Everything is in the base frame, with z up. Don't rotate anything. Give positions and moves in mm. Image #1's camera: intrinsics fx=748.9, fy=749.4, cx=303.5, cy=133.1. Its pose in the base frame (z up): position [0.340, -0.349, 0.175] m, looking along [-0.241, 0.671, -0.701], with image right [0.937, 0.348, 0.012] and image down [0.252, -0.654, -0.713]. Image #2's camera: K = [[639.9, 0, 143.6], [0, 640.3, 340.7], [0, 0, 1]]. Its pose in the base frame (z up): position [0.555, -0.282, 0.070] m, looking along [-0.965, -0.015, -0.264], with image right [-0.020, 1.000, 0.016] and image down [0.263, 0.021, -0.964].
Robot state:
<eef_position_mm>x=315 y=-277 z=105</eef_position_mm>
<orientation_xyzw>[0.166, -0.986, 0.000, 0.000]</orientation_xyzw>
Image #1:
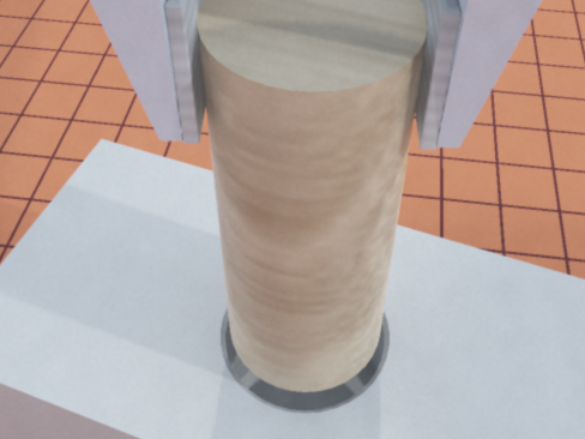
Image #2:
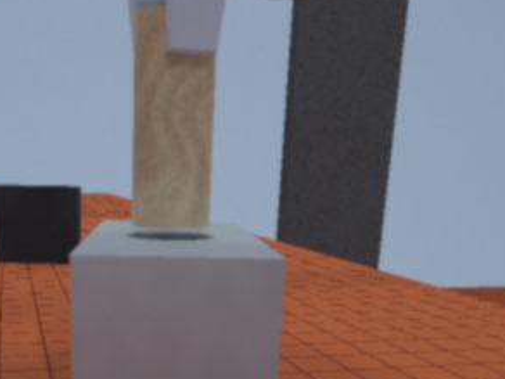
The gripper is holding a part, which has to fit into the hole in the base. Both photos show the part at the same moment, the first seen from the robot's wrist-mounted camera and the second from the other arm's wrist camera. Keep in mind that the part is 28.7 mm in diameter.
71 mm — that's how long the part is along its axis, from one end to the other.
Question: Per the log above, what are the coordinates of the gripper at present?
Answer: x=315 y=-277 z=105
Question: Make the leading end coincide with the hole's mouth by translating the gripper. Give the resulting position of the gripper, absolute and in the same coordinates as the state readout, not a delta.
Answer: x=315 y=-277 z=101
